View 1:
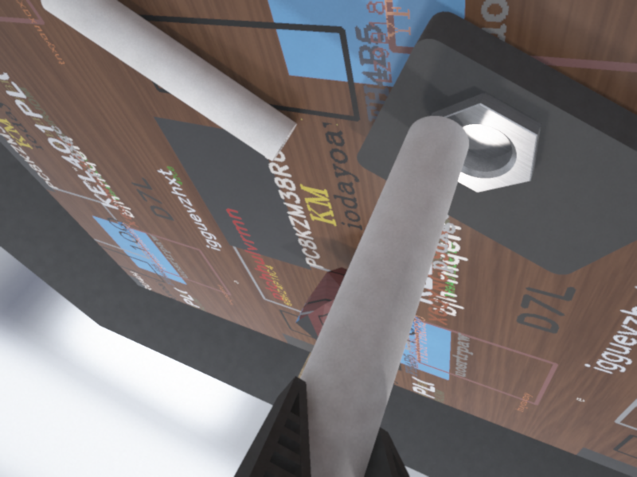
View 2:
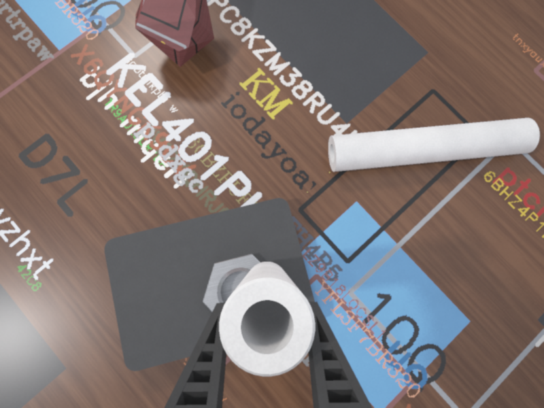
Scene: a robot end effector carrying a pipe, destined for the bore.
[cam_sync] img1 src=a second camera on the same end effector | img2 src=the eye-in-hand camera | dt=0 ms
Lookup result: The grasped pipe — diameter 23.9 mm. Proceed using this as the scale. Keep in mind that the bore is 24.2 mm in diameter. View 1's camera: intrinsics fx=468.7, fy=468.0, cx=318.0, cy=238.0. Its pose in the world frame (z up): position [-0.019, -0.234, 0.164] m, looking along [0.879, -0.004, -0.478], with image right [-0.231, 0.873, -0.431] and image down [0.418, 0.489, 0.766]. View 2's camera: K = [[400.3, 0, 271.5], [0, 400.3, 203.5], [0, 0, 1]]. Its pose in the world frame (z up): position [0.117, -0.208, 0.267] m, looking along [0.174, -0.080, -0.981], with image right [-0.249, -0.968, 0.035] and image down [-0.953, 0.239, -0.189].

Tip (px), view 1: [437, 141]
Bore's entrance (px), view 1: [478, 152]
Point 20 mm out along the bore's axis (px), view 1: [464, 189]
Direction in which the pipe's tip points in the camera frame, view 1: [0.38, -0.75, 0.54]
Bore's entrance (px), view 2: [240, 291]
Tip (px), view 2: [266, 282]
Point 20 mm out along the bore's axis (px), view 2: [239, 292]
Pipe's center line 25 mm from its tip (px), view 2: [266, 286]
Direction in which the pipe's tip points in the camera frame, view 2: [-0.01, 0.11, 0.99]
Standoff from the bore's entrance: 3.8 mm
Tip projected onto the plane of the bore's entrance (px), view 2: [266, 282]
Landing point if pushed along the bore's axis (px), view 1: [440, 134]
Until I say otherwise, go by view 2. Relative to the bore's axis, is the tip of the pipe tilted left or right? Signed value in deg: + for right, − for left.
1
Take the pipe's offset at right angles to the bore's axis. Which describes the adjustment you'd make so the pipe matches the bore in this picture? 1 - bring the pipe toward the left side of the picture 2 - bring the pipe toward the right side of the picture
1
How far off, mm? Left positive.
-15.3 mm
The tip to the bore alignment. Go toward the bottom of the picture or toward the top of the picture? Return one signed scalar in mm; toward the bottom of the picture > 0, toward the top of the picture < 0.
5.5
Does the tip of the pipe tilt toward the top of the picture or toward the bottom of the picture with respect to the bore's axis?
Up
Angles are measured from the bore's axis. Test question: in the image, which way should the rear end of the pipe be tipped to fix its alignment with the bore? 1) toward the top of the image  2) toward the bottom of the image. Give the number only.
1
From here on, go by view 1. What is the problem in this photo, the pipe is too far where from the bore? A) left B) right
A
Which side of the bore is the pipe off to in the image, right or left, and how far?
Left, 16.1 mm
